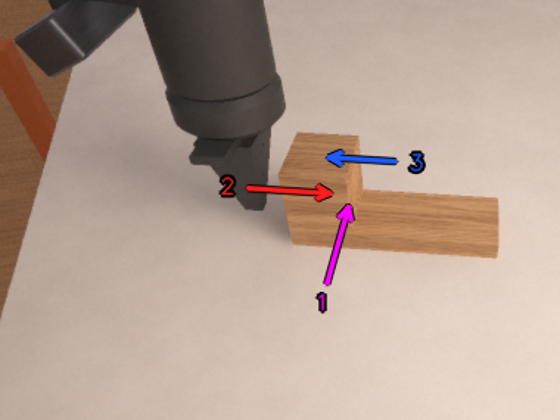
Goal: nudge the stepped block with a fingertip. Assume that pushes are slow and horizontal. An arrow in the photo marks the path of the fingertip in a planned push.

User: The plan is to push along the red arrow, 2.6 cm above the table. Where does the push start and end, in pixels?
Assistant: From (248, 188) to (329, 193)

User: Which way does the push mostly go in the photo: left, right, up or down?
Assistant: right

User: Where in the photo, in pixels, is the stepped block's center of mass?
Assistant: (362, 202)

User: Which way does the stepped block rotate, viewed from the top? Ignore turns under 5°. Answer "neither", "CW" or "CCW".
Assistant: neither
